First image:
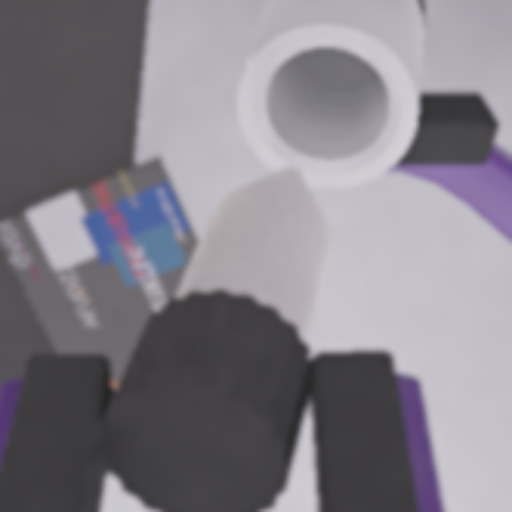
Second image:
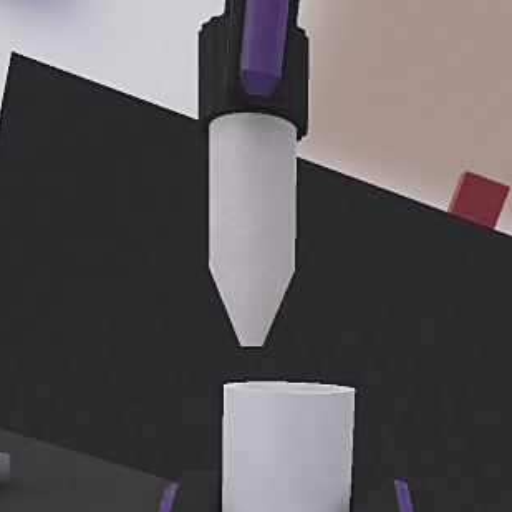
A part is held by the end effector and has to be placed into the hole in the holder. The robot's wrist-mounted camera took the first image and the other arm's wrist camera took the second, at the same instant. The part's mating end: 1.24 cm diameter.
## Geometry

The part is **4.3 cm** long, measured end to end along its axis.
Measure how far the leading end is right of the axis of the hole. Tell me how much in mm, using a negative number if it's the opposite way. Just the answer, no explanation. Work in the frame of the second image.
-5.7
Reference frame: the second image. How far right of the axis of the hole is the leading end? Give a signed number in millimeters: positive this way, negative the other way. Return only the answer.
-5.7
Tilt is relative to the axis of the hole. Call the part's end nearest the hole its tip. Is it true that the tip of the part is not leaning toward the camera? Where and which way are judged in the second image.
No
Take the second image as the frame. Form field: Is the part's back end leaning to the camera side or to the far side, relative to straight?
The back end leans 4° to the far side.
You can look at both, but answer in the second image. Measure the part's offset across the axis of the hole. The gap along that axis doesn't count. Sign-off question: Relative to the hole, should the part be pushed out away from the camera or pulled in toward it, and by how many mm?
In toward the camera, 2.5 mm
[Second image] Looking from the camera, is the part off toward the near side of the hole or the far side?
Far side
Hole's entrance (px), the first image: [326, 110]
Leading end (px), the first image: [290, 180]
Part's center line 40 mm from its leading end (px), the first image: [201, 436]
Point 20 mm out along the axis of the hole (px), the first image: [306, 211]
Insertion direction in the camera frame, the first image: [0.13, -0.60, 0.79]
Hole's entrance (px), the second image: [289, 387]
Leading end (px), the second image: [251, 346]
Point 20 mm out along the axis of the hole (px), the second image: [293, 244]
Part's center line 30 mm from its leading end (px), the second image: [253, 133]
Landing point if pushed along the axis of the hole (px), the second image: [250, 384]
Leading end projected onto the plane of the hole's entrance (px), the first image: [296, 153]
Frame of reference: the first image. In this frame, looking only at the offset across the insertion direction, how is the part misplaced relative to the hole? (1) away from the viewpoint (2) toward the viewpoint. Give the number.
1
